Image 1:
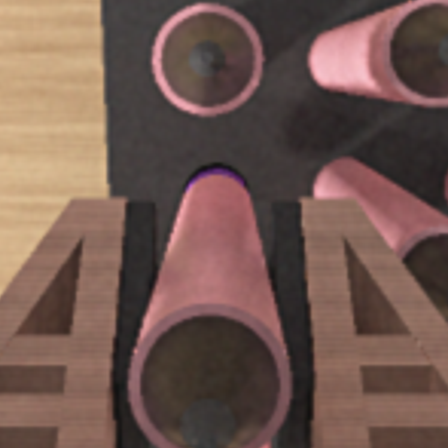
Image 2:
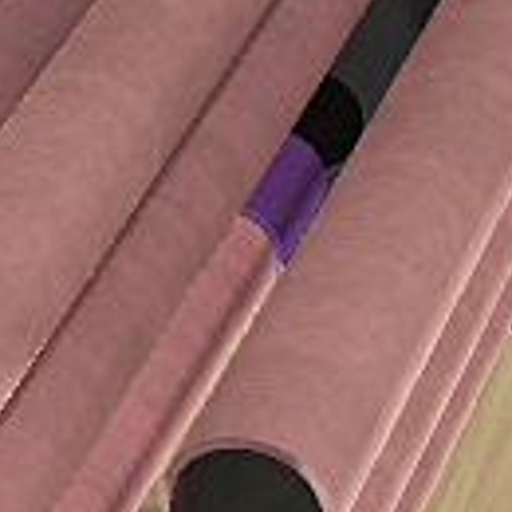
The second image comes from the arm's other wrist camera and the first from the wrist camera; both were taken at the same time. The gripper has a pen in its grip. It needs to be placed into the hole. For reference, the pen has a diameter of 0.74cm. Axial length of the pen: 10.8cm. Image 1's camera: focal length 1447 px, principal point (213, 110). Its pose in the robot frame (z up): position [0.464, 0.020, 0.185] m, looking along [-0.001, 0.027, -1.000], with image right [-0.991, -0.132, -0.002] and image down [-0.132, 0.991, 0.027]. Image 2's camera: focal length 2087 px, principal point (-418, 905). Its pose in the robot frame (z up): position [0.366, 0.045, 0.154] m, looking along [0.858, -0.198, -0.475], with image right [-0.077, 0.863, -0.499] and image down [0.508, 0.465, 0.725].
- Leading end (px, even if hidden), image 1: (217, 201)
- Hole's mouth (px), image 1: (216, 196)
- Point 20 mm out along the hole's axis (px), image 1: (216, 213)
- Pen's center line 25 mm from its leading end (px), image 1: (216, 223)
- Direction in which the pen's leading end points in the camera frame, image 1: [0.01, -0.02, 1.00]
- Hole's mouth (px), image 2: (308, 121)
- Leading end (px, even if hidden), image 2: (278, 169)
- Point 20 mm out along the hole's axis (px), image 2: (209, 282)
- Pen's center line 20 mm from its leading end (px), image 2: (173, 338)
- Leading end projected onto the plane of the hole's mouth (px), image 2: (308, 120)
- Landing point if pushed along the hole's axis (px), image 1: (217, 196)
